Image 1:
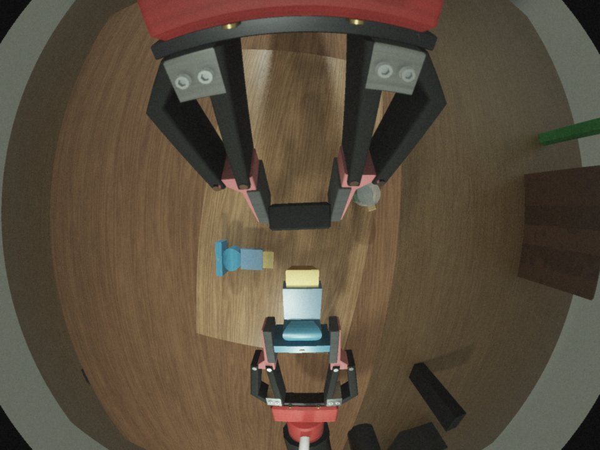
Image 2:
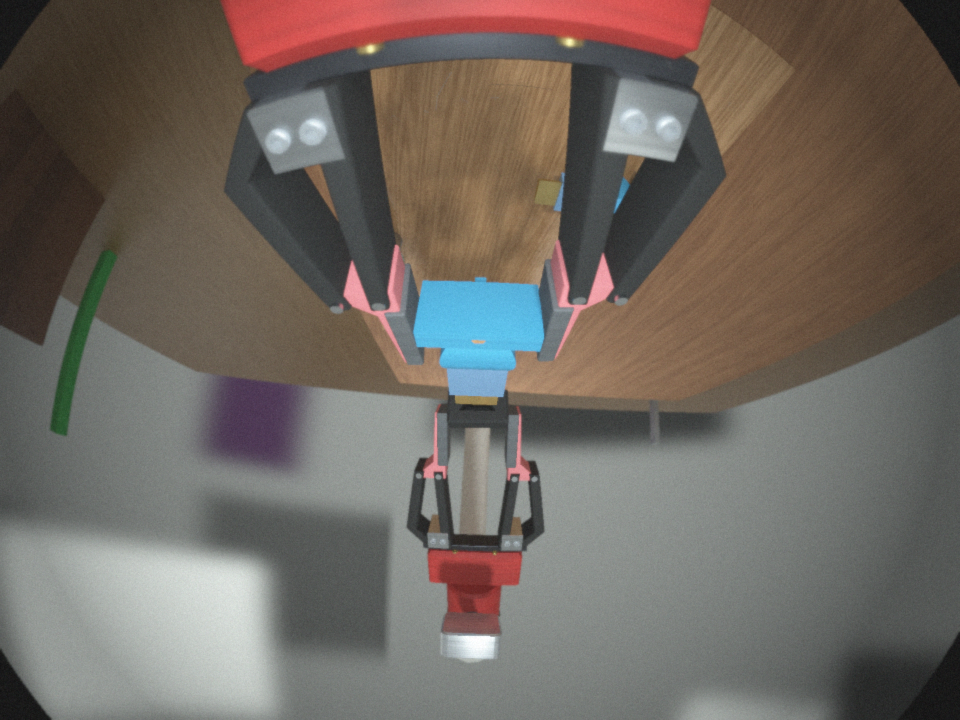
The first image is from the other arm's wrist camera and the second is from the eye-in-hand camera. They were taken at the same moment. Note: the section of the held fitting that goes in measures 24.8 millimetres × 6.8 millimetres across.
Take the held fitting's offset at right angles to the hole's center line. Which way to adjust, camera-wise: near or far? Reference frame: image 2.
Far.
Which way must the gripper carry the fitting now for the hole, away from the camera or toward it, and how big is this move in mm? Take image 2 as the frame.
Away from the camera, 5.9 mm.
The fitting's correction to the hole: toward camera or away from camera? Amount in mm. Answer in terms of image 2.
Away from camera, 5.9 mm.
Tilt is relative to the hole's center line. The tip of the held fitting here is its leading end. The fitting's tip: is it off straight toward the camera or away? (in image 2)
Toward, by 8°.
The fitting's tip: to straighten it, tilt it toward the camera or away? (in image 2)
Away, by 8°.
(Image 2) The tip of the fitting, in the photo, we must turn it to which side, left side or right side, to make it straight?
right
